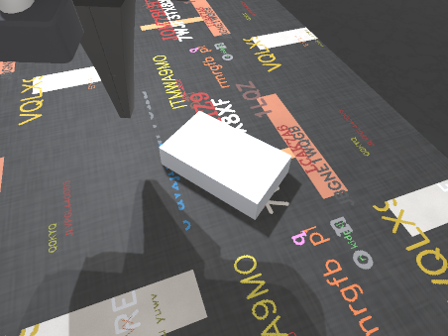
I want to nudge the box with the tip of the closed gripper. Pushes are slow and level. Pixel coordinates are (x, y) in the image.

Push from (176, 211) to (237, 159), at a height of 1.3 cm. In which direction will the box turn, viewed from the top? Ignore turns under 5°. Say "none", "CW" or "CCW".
CCW
